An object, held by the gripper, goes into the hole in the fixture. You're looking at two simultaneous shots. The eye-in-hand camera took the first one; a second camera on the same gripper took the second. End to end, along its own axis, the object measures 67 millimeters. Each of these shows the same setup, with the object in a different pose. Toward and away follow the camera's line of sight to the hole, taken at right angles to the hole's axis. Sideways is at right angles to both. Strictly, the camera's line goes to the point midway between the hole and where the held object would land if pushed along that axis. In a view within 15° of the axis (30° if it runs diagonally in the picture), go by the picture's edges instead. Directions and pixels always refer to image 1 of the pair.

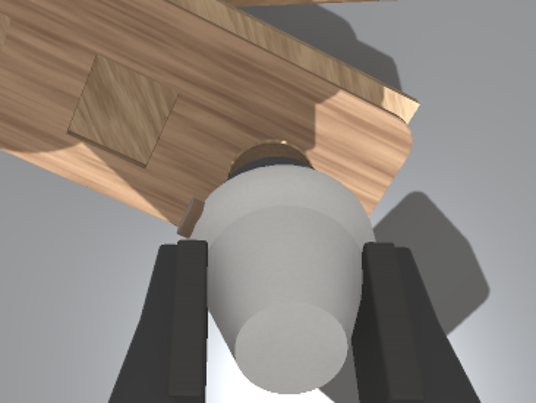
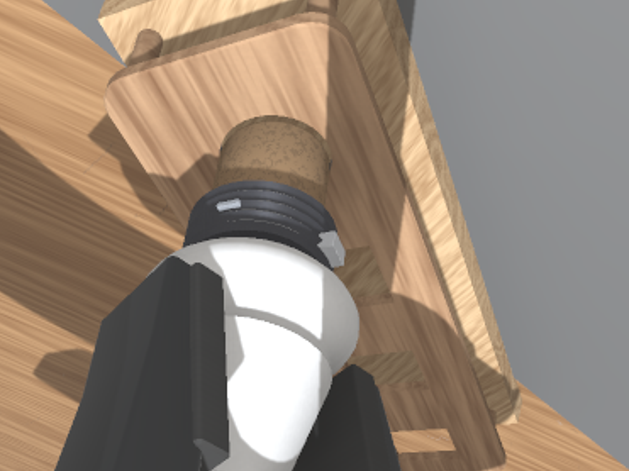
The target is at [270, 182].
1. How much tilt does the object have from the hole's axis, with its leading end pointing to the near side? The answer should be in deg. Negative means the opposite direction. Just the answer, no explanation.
0

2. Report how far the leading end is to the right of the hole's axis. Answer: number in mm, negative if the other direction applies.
0.0

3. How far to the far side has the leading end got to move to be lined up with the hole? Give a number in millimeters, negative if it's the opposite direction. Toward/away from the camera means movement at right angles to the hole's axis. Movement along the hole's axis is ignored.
0.0
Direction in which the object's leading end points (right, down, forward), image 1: [0.03, -0.53, 0.85]
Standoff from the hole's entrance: 0.6 mm

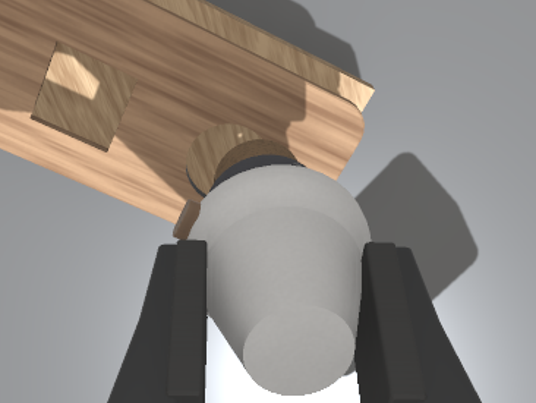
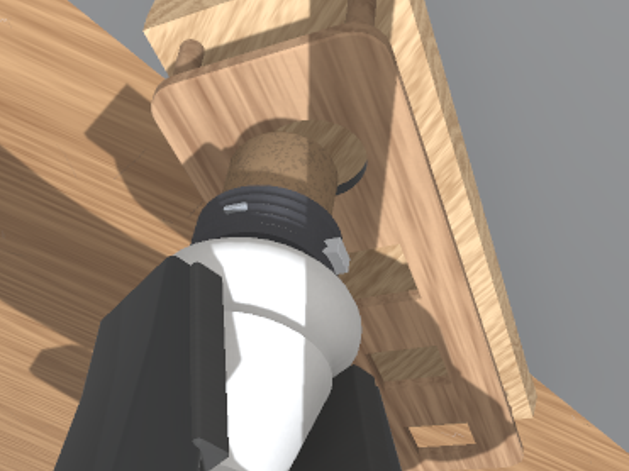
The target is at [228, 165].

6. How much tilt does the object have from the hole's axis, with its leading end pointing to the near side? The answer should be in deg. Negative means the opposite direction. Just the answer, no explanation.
0

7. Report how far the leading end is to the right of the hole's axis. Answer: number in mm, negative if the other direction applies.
6.6

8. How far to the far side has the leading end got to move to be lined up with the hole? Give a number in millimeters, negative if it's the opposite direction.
-0.5
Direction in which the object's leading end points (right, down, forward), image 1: [-0.04, -0.55, 0.84]
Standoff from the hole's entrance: 8.2 mm

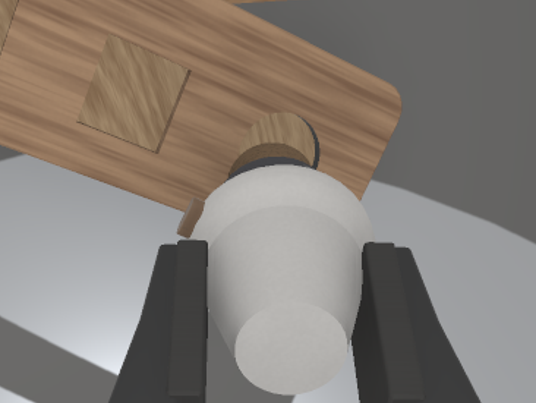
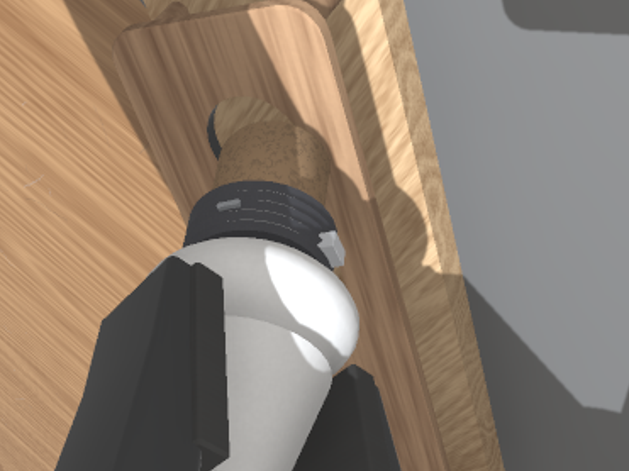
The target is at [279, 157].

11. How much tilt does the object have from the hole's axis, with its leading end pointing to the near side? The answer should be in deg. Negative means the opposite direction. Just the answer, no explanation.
-11

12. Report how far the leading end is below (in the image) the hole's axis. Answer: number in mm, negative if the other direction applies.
6.1

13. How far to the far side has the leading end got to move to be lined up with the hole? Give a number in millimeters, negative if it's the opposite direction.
0.4
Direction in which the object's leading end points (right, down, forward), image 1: [0.03, -0.53, 0.85]
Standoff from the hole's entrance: 3.9 mm

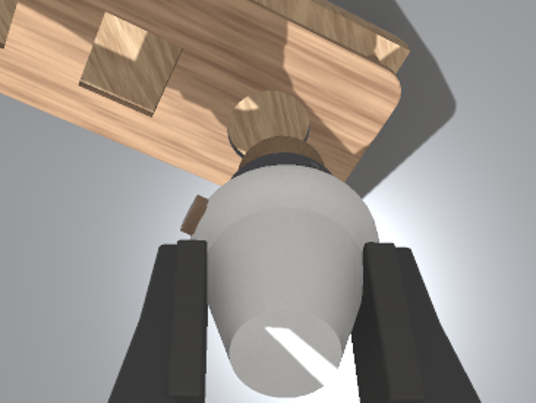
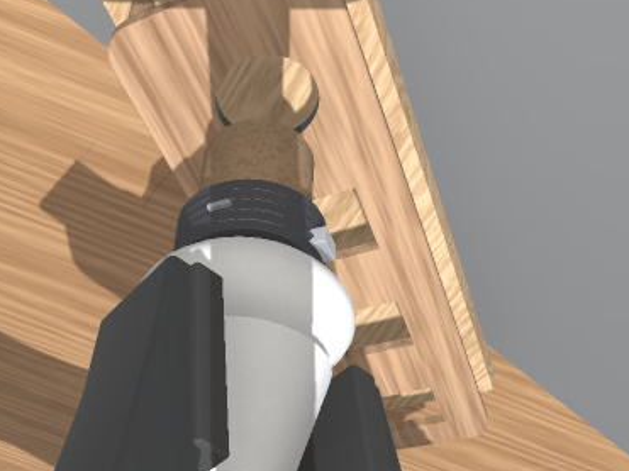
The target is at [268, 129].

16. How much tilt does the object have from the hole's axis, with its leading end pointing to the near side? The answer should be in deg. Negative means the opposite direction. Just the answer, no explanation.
-6

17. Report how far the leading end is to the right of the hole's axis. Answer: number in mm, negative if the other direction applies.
2.1

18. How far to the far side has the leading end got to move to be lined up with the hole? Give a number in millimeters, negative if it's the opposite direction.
-1.4
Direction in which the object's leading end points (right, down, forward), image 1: [0.07, -0.56, 0.82]
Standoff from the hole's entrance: 20.8 mm

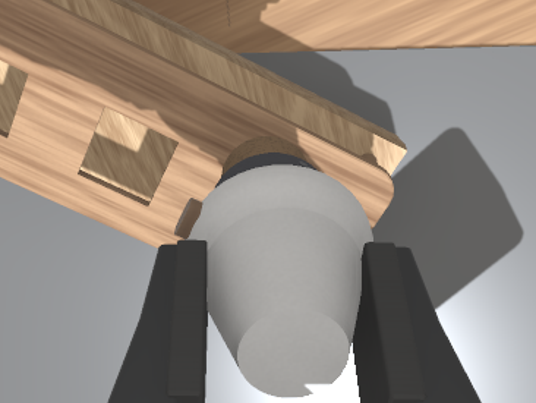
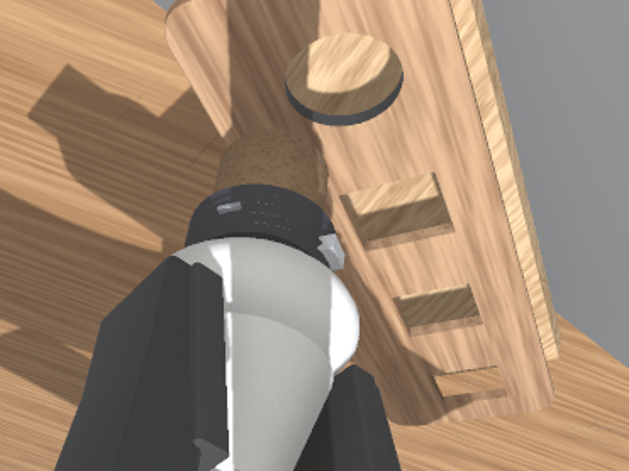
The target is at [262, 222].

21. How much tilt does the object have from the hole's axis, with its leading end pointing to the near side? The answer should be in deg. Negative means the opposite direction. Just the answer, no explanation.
-1

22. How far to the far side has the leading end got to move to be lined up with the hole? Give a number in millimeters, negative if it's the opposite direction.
16.6
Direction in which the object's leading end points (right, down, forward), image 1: [0.00, -0.56, 0.83]
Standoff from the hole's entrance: 9.4 mm
